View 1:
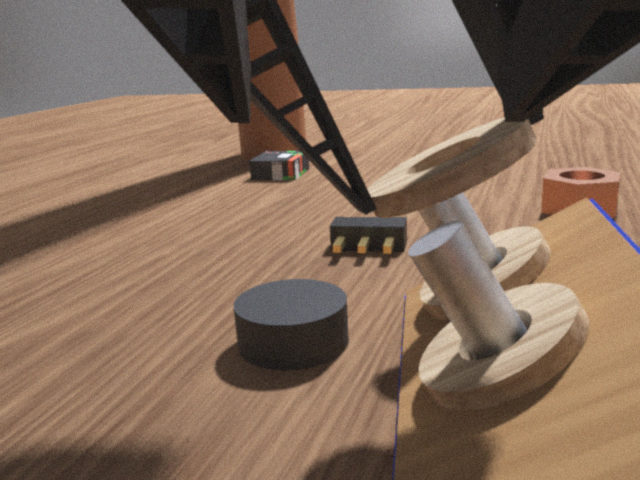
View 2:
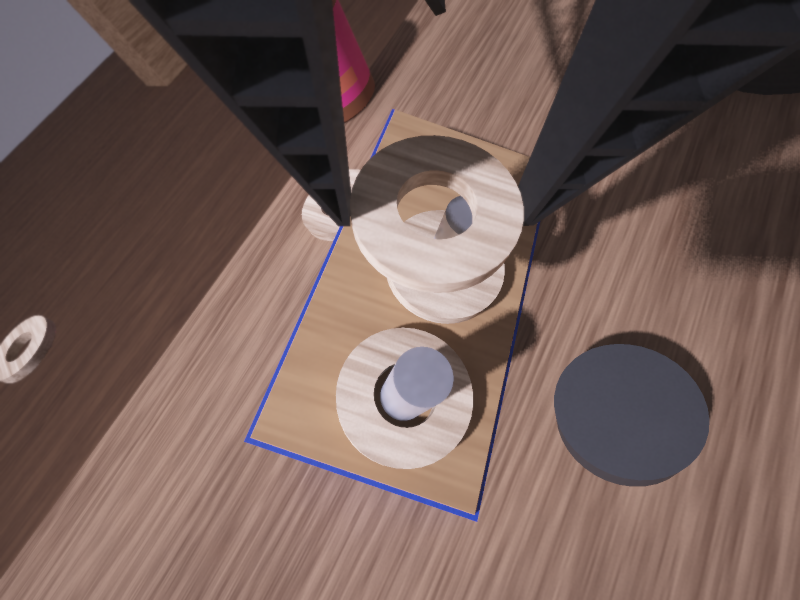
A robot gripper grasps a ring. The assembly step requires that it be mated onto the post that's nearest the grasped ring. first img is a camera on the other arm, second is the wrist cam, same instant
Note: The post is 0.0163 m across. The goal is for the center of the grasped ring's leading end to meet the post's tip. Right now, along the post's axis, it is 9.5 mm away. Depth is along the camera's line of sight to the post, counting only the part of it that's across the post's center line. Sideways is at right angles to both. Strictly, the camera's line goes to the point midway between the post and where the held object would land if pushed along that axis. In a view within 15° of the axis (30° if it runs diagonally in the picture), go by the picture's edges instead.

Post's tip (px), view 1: (435, 238)
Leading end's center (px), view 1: (452, 176)
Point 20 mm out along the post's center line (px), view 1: (395, 174)
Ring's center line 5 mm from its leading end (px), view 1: (445, 160)
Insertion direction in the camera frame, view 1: [0.54, 0.82, 0.19]
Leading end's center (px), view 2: (434, 216)
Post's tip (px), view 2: (470, 216)
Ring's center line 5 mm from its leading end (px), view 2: (436, 206)
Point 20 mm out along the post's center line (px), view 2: (492, 175)
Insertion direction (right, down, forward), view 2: [-0.13, 0.36, 0.92]
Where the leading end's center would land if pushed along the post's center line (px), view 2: (427, 233)
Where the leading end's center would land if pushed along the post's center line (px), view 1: (470, 205)

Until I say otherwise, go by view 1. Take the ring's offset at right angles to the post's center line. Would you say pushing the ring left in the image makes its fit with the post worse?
No

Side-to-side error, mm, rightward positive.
12.3 mm

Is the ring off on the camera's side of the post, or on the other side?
the other side

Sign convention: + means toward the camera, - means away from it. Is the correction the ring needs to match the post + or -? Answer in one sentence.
The correction is +.

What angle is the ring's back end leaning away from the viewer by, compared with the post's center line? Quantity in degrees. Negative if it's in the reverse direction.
1

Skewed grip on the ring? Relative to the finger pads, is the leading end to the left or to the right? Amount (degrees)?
0°

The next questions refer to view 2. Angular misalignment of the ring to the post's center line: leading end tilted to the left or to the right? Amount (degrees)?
Right, 5°

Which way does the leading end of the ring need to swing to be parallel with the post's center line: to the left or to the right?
Left
